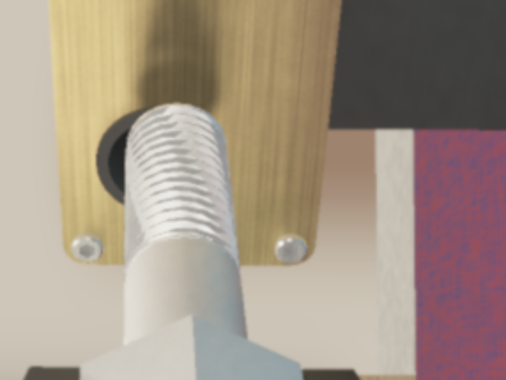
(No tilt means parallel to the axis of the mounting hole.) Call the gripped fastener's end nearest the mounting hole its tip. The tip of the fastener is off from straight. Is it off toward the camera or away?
away
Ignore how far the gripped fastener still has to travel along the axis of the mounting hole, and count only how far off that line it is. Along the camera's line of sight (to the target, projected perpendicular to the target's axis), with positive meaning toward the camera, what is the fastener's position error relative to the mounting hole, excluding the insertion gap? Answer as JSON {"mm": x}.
{"mm": 10}
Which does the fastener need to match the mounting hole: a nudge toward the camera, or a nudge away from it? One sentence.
It needs a nudge away from the camera.
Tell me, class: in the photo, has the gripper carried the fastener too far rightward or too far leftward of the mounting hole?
It has carried it too far rightward.
